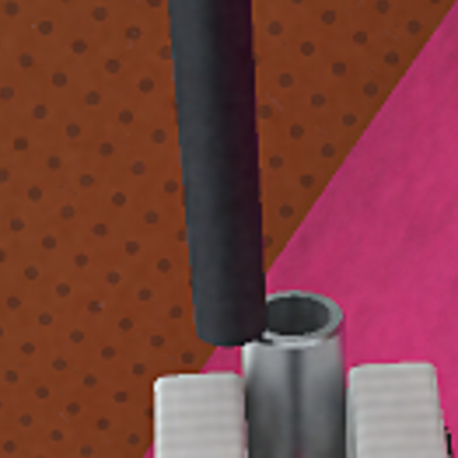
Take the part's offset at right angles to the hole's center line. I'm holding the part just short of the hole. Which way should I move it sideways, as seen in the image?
Right.

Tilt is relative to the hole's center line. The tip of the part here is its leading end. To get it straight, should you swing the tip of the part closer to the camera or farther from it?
closer

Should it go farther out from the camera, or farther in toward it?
Farther out from the camera, 3.0 mm.
